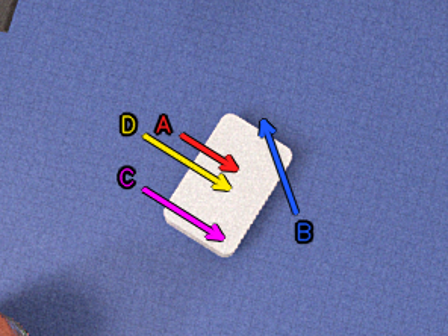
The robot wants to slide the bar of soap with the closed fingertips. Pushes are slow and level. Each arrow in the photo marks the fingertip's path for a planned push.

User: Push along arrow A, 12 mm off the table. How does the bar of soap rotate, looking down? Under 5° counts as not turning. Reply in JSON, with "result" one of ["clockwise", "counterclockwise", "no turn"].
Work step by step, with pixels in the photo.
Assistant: The push goes from (182, 135) to (235, 168).
In the photo, it goes mostly right.
The center of mass is at (227, 186).
The push's line passes above the center of mass.
Pushing right, above the center of mass, turns it clockwise.
Answer: {"result": "clockwise"}
